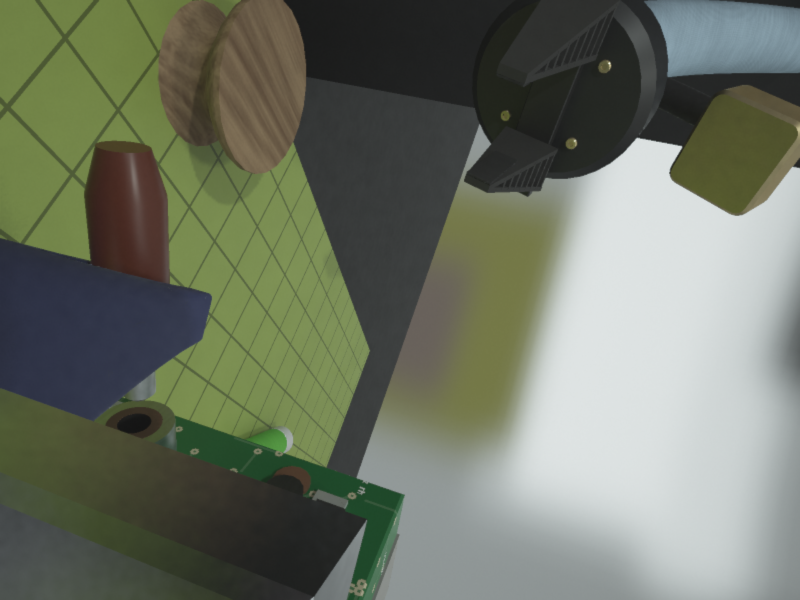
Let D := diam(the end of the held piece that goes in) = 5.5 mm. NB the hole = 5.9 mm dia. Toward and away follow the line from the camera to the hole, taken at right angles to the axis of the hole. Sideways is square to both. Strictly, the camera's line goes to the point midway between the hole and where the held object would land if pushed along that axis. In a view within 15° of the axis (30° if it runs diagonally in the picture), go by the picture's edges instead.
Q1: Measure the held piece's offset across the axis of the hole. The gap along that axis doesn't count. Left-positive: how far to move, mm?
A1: 1.2 mm
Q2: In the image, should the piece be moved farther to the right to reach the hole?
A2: No
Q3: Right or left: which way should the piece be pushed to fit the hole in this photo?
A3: It should be pushed to the left.
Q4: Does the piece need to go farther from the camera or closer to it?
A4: Farther from the camera, by 2.6 mm.
